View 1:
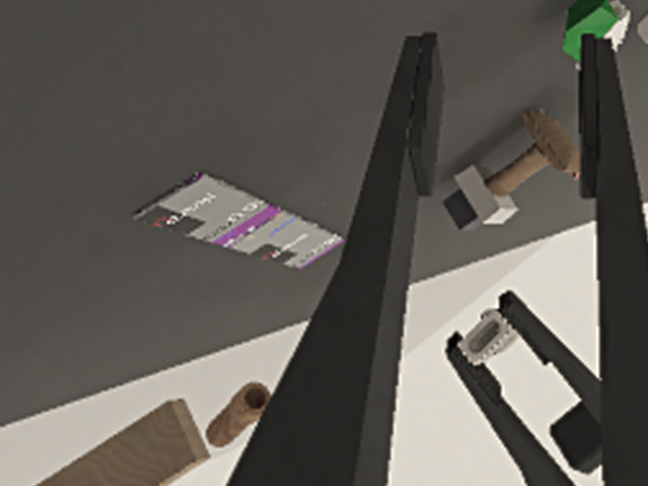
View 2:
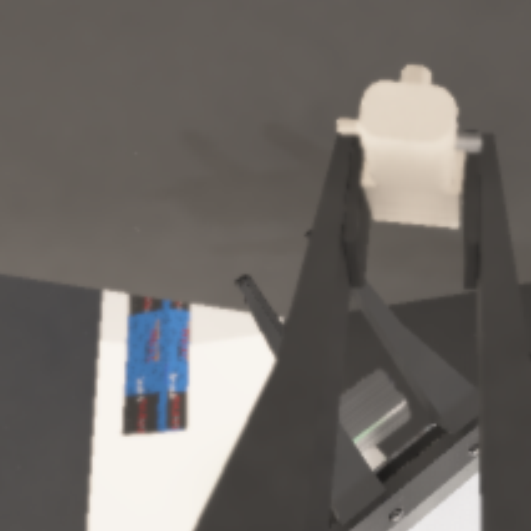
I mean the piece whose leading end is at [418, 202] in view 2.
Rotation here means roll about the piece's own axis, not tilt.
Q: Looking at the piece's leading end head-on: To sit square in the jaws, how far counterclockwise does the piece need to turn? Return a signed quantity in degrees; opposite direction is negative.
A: -5
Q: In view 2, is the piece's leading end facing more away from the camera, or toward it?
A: away
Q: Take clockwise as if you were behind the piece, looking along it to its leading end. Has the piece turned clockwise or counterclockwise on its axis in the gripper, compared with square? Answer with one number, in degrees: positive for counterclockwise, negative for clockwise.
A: -5
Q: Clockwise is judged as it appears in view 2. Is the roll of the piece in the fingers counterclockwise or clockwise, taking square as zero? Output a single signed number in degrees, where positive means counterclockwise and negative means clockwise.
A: -5
